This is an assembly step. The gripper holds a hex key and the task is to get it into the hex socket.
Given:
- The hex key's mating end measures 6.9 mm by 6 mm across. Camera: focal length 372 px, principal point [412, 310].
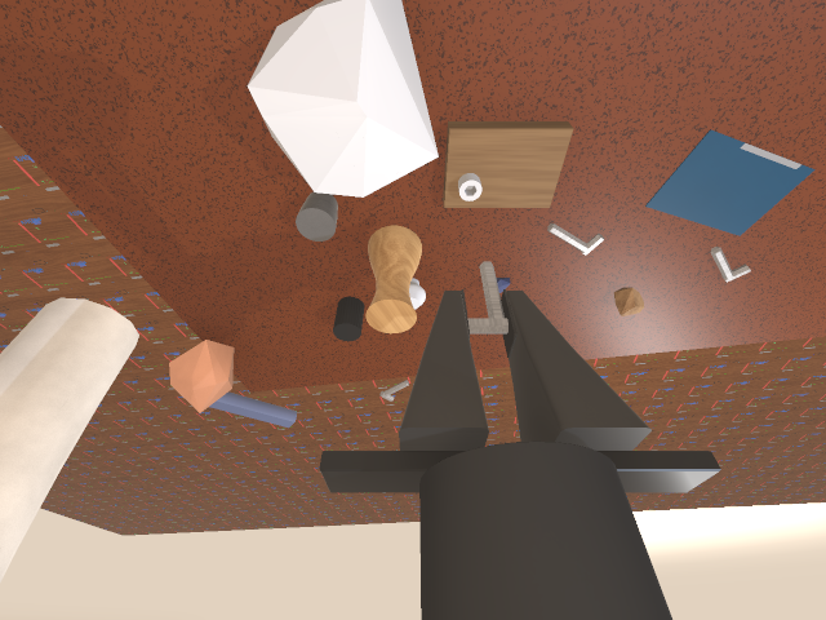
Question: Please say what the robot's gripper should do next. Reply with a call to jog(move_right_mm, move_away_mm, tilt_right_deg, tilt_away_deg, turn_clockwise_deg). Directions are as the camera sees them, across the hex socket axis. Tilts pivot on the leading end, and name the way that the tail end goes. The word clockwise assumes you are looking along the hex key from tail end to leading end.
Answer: jog(-0.1, 0.1, 0, 0, 0)
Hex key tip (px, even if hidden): [486, 265]
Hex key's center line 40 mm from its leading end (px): [498, 328]
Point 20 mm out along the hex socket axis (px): [474, 208]
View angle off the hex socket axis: 30 degrees
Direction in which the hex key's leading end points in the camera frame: [0.01, -0.73, 0.68]
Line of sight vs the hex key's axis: 41 degrees
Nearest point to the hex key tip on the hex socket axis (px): [486, 265]
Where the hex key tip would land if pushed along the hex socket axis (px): [470, 190]
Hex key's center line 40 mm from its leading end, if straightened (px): [499, 328]
